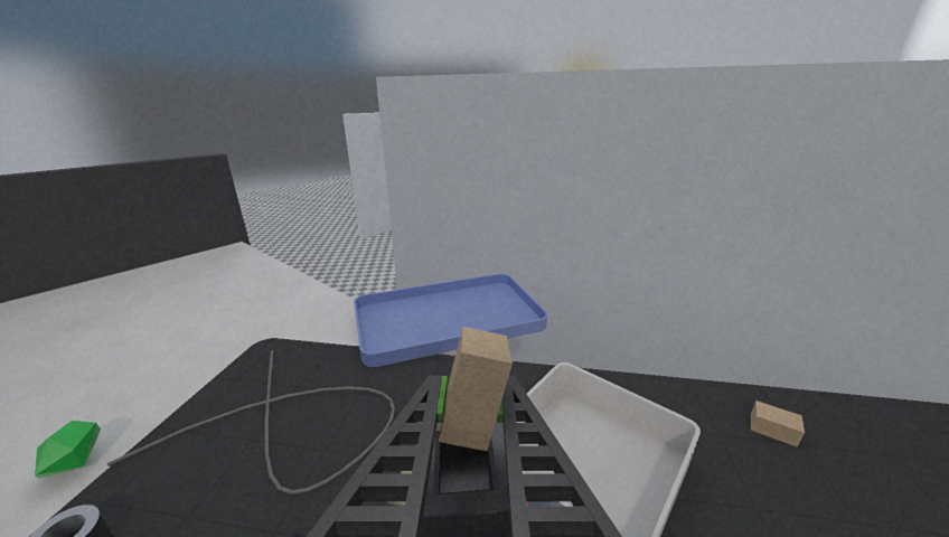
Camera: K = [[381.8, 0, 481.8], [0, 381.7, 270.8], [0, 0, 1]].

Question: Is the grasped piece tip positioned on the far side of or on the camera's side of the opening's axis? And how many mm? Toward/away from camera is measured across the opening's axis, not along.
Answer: 1.7 mm to the far side

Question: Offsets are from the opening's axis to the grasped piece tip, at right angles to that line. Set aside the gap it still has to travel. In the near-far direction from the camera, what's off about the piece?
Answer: It's too far from the camera.

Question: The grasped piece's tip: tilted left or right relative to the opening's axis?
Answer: Left

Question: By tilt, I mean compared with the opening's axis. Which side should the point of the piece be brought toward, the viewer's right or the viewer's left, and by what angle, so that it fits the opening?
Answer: The viewer's right, 14°

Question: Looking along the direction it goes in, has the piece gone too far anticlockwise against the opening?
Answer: No

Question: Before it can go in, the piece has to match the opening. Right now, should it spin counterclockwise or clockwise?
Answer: counterclockwise

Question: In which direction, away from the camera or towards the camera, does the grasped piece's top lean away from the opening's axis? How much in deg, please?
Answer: 11 degrees away

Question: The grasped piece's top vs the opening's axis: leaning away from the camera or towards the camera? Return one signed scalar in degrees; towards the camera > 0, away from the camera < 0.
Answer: -11

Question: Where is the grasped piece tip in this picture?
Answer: (463, 426)

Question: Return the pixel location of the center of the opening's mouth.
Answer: (464, 457)

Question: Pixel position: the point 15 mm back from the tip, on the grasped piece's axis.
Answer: (474, 385)

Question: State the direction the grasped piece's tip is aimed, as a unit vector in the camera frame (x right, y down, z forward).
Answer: [-0.24, 0.94, 0.22]

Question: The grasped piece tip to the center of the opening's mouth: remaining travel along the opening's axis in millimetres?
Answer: 12.3 mm

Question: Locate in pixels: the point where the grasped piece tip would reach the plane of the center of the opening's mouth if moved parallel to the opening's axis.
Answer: (464, 453)
